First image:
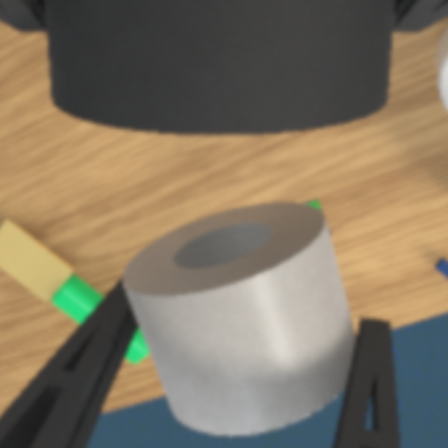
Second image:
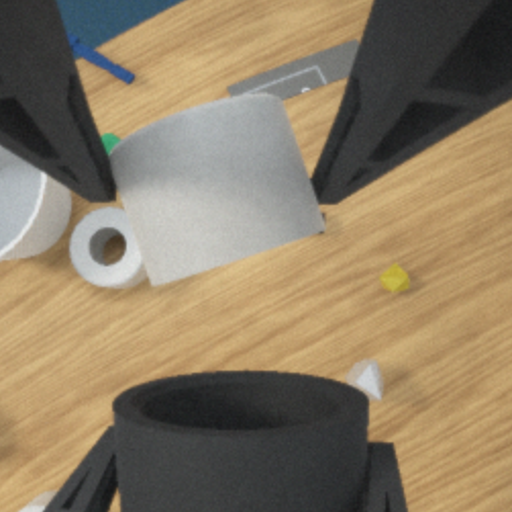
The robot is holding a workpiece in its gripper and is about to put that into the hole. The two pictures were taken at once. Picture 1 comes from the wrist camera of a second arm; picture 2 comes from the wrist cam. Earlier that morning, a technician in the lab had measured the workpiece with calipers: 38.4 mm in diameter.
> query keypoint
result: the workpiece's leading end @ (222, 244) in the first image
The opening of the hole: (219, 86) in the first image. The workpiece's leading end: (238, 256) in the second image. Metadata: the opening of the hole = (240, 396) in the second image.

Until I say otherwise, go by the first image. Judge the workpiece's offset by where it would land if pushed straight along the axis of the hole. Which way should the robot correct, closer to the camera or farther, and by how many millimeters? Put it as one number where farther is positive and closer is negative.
-2.3 mm
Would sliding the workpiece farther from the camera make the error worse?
Yes
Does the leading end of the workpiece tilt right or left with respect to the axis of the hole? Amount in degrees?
left, 16.8°
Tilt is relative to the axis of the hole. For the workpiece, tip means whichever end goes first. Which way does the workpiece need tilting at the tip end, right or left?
Right
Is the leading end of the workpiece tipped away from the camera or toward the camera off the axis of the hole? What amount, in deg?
away, 4.4°
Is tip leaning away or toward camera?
away
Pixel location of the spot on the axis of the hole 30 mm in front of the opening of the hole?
(219, 251)
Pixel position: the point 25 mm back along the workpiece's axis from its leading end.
(259, 360)
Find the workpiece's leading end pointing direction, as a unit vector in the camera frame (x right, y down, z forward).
[-0.29, -0.86, -0.41]
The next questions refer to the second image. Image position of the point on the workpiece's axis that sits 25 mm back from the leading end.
(200, 144)
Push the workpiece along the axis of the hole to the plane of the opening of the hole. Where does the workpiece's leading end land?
(240, 394)
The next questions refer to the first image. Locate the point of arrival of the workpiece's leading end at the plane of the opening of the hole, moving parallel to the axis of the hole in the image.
(222, 83)
